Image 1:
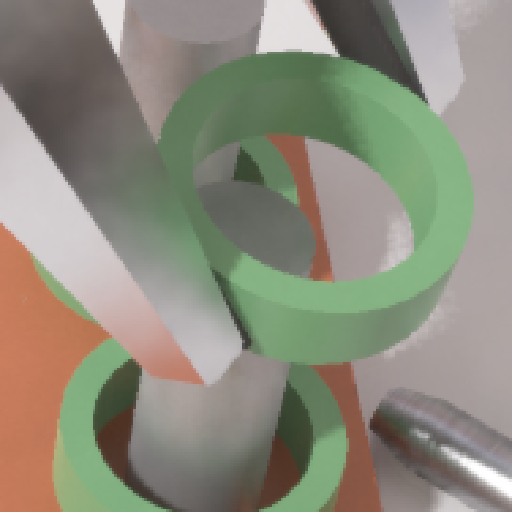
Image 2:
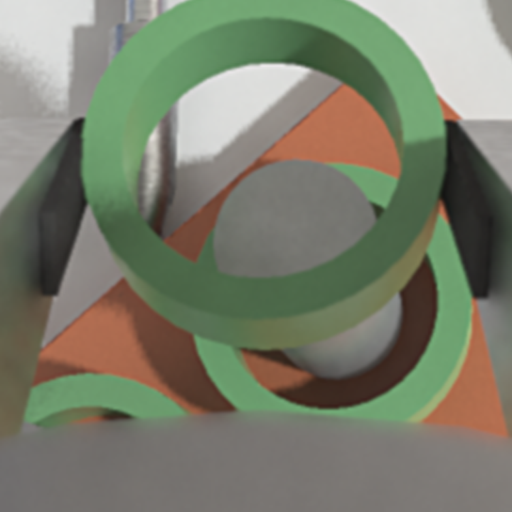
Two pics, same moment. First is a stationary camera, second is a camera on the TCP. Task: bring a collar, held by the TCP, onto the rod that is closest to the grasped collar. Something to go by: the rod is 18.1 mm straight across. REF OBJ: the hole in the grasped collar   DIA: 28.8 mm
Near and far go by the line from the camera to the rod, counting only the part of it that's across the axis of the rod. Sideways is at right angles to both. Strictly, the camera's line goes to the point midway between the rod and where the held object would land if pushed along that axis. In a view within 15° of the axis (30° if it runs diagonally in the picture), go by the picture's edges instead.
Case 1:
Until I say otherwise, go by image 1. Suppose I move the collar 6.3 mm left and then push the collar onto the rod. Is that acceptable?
No. Tilt the collar's tail end 5° left and 7° to the far side, pivoting on its bottom. Then make that move, and guide it straight on.
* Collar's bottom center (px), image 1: (295, 231)
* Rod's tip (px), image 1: (240, 236)
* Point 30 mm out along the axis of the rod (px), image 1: (274, 57)
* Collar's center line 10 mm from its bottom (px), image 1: (312, 183)
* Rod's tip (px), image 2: (295, 239)
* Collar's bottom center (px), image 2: (268, 182)
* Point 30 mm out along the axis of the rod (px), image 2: (256, 168)
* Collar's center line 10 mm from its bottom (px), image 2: (262, 147)
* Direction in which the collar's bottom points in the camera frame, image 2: [0.07, 0.41, 0.91]
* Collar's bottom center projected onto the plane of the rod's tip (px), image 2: (272, 188)
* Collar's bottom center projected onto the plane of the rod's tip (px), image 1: (292, 247)
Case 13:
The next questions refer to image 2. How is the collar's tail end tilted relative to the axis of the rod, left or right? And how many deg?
Right, 7°
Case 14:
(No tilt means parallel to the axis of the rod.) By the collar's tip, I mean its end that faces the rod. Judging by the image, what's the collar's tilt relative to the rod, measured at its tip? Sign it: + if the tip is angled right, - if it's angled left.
-7°
